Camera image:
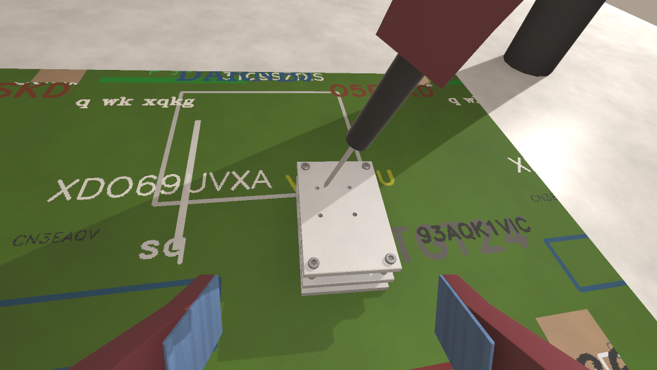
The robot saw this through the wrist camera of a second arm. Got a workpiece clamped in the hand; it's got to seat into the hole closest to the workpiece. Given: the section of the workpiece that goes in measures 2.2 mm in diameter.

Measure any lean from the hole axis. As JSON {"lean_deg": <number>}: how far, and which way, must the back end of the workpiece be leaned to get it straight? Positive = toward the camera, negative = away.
{"lean_deg": -8}
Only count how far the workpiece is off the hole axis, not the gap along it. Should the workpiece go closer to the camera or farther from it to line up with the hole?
Farther
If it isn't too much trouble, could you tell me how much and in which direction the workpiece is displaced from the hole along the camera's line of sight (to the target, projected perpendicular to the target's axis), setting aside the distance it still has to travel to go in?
2.8 mm toward the camera
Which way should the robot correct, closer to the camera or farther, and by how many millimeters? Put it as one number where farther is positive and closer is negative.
+2.8 mm
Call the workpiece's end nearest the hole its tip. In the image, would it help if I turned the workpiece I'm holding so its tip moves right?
Yes
